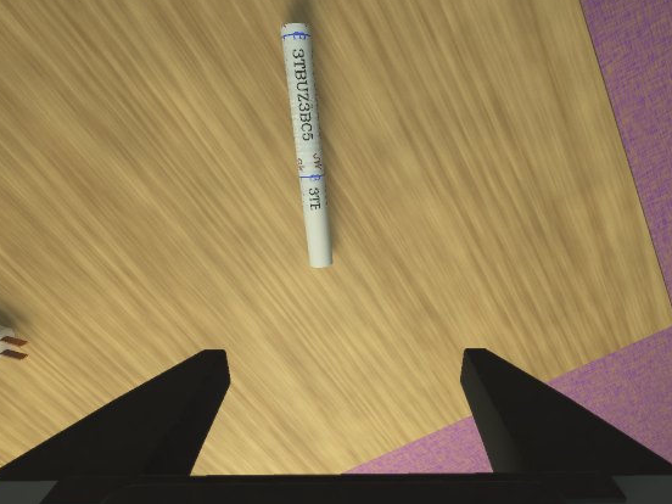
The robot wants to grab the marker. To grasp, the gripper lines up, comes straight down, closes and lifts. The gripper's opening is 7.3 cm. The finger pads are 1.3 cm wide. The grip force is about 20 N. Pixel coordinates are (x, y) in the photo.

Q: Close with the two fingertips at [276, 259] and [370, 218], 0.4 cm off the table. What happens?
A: It's held firmly, and lifts cleanly.
